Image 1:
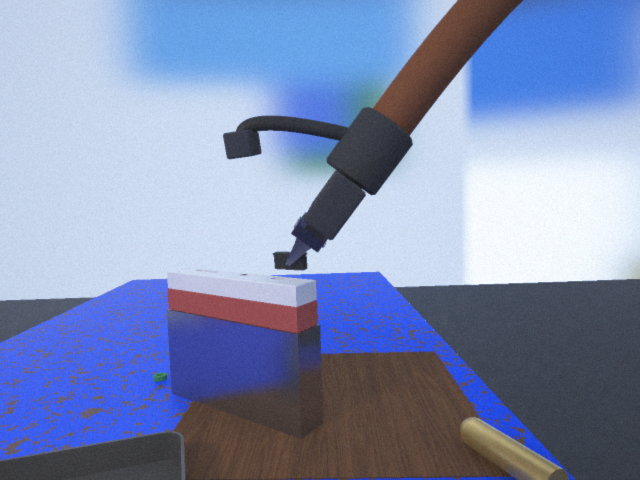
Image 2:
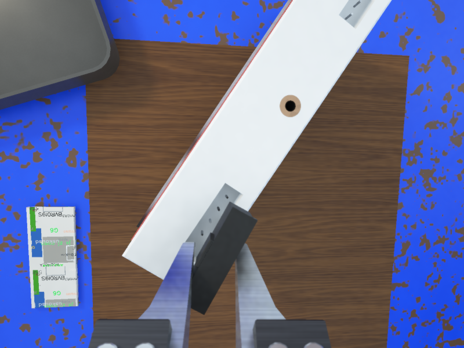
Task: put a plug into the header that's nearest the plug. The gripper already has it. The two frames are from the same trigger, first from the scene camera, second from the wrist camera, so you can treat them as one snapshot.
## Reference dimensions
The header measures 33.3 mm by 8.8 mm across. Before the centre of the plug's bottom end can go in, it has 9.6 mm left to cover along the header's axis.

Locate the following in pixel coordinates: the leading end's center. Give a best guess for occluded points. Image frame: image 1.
(291, 269)
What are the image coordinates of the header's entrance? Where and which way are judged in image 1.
(285, 279)
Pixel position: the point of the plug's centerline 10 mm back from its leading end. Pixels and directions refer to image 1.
(290, 259)
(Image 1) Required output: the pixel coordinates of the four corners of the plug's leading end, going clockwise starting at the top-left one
(274, 269), (279, 267), (307, 268), (303, 270)
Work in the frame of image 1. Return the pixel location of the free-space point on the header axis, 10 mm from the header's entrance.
(285, 269)
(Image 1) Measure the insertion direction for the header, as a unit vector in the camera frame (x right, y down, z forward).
[0.03, 1.00, 0.08]
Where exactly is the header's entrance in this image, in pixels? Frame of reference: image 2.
(210, 223)
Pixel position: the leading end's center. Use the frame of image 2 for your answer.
(217, 245)
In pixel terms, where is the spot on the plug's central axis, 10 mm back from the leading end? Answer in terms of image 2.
(218, 254)
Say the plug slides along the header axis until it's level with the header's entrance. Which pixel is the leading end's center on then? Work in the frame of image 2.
(216, 237)
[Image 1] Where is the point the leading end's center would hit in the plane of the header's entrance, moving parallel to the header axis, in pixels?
(291, 278)
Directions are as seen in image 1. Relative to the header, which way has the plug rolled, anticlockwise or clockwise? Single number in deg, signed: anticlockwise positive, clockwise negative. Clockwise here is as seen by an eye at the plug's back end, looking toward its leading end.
5
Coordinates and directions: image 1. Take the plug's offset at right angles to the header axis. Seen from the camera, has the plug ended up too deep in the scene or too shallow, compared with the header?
Too deep
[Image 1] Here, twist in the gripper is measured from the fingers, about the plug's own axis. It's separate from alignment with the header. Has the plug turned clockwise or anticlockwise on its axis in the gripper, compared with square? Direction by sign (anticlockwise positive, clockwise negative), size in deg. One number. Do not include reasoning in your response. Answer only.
-28
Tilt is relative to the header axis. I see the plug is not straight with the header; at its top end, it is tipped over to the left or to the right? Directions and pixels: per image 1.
It is tipped to the left.
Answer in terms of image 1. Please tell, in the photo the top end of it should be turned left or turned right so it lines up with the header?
right
